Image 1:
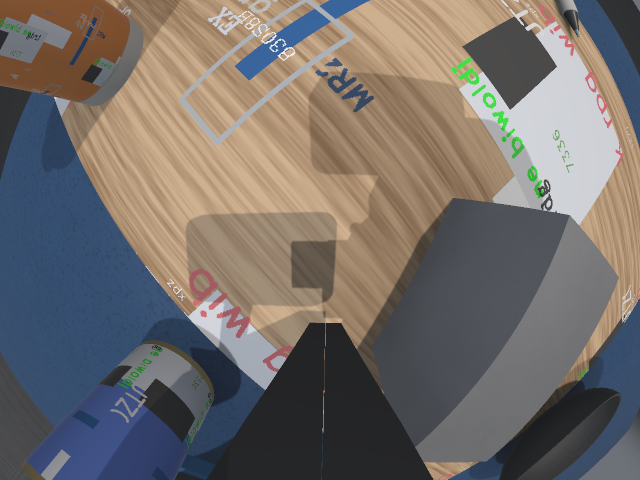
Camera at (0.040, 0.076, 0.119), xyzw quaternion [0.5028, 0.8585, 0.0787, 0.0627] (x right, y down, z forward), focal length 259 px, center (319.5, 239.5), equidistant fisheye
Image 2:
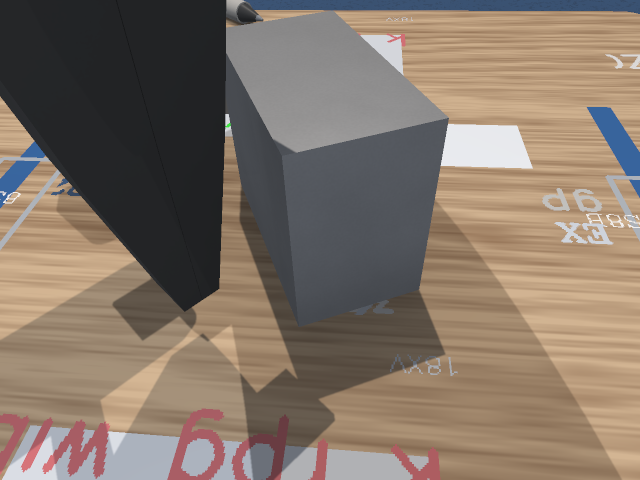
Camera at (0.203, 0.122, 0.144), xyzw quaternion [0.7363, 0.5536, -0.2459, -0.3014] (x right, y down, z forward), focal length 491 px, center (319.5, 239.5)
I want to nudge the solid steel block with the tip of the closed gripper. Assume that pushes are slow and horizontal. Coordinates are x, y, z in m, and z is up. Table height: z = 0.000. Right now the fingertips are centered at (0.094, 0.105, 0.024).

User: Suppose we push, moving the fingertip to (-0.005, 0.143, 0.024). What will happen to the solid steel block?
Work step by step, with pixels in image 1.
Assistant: The push goes from (325, 337) to (512, 184).
In image 1, it goes mostly right.
The center of mass is at (482, 326). Projected to the push's height, it's at (469, 313).
The push's line passes above the center of mass.
Pushing right, above the center of mass, turns it clockwise.
Answer: It slides, and turns clockwise by about 20° (seen from above).

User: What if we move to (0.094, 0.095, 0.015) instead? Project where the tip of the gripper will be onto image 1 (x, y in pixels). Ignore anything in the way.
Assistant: (305, 316)

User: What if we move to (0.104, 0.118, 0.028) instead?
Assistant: (337, 370)

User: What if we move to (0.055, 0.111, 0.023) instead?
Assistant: (387, 266)

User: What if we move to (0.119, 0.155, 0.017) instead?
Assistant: (382, 397)

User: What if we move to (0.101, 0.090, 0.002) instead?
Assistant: (292, 312)

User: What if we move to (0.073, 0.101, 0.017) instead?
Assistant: (341, 288)
